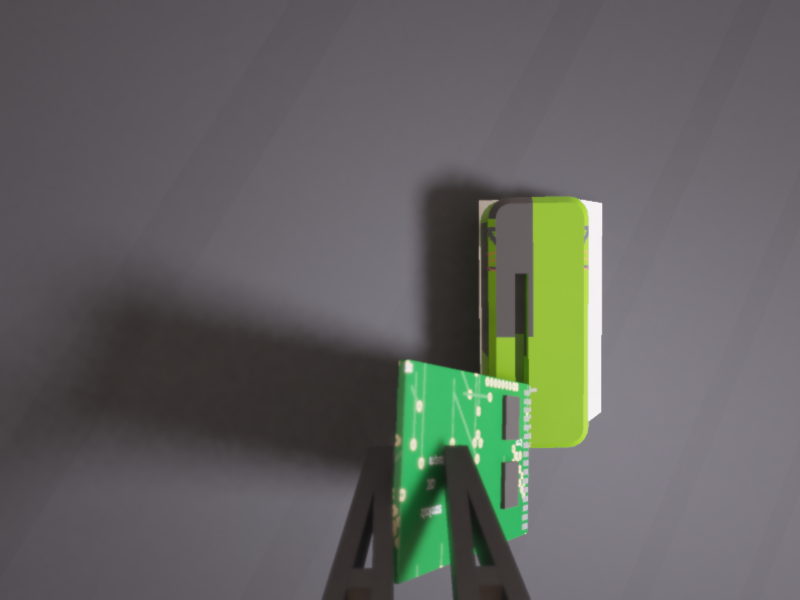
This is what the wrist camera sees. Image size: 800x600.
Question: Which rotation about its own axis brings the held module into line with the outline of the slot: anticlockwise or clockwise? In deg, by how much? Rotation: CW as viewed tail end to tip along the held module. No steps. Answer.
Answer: 0°
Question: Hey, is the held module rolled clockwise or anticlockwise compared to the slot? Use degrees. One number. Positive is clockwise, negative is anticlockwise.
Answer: 0
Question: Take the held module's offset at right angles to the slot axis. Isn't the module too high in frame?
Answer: No
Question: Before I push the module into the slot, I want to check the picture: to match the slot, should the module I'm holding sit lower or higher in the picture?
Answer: higher
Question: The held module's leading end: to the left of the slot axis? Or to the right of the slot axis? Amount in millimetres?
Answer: Right, 0.4 mm
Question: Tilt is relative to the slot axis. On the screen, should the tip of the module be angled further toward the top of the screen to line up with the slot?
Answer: Yes
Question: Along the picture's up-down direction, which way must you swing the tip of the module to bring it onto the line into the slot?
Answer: Upward
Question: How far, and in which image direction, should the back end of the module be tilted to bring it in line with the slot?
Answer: 28° to the right
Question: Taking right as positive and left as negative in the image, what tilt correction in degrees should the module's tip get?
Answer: -28°
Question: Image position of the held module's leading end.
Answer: [525, 457]
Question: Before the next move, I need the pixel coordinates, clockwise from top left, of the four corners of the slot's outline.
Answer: [514, 273], [528, 273], [528, 420], [515, 421]
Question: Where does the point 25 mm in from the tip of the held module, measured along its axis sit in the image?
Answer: [486, 460]
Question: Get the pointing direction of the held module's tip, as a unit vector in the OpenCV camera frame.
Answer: [0.47, 0.17, 0.86]
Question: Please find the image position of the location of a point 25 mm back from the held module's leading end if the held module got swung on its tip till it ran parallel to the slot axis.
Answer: [549, 496]
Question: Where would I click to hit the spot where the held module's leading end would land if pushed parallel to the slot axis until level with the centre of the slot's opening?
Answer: [522, 451]
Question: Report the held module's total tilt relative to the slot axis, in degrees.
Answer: 32°
